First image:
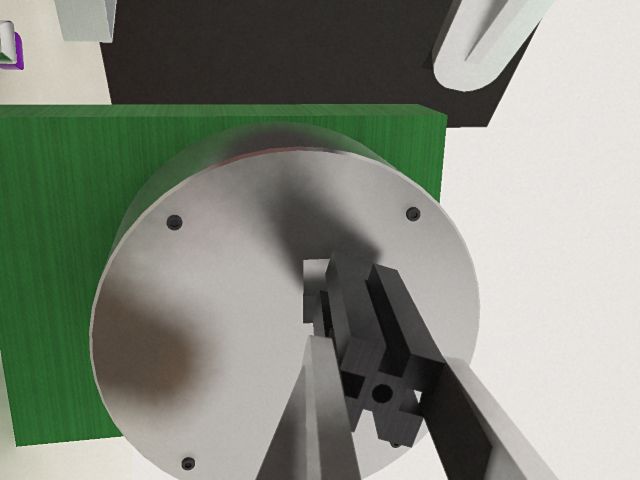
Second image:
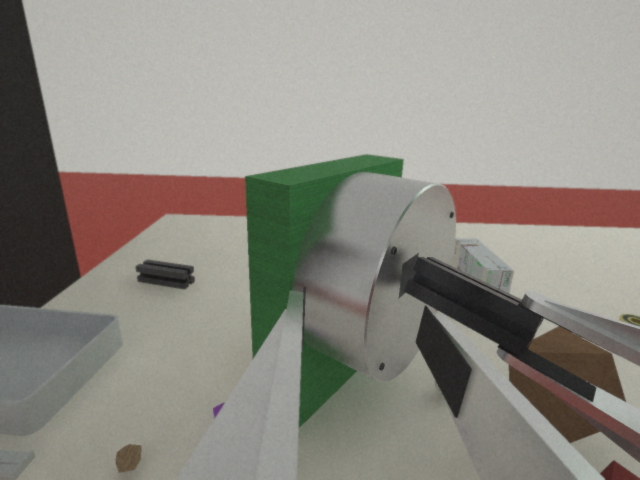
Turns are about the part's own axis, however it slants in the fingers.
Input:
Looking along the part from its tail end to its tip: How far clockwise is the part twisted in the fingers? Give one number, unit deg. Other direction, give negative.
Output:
7
